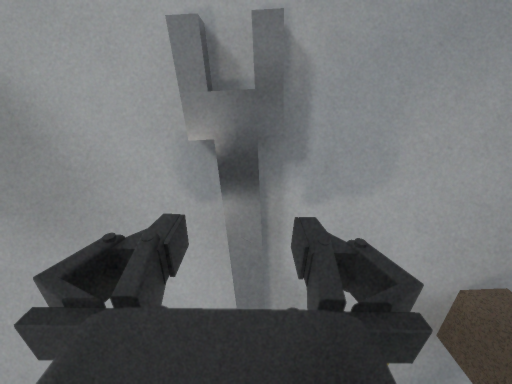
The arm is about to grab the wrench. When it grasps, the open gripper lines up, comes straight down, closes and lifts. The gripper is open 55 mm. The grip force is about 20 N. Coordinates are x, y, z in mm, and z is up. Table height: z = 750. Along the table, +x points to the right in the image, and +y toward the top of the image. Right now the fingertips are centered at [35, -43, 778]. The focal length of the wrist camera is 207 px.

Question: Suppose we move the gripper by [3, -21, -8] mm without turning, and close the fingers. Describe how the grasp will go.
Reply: The fingers miss it, and close on air.

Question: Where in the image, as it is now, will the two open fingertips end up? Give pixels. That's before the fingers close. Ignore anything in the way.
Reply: [200, 251] and [292, 253]
